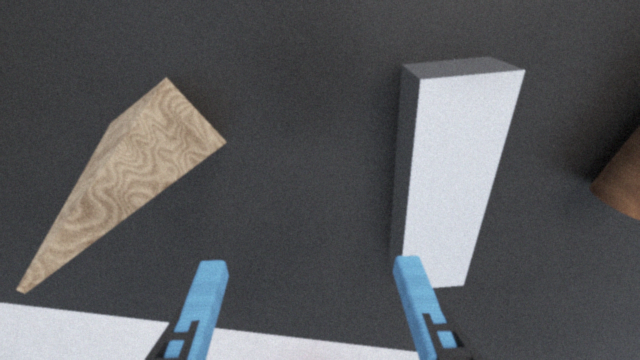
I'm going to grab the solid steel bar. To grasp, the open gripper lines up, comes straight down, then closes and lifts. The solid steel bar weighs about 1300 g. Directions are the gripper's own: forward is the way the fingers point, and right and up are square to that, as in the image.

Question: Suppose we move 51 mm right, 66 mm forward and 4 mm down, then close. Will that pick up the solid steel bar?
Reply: No
